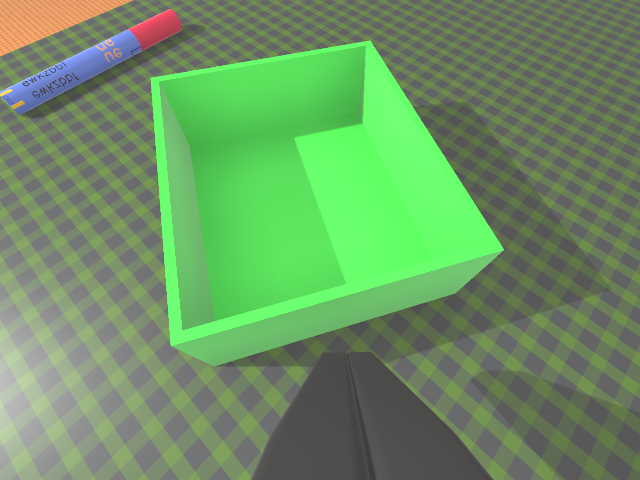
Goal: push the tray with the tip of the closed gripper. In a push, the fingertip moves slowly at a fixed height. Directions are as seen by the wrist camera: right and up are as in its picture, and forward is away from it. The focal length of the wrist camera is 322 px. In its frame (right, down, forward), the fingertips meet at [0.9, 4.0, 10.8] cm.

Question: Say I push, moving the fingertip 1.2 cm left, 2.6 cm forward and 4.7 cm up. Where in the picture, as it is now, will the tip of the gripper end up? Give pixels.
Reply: [312, 221]

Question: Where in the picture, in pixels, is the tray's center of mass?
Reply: [301, 192]

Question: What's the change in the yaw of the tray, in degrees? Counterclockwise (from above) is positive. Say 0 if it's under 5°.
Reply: 0
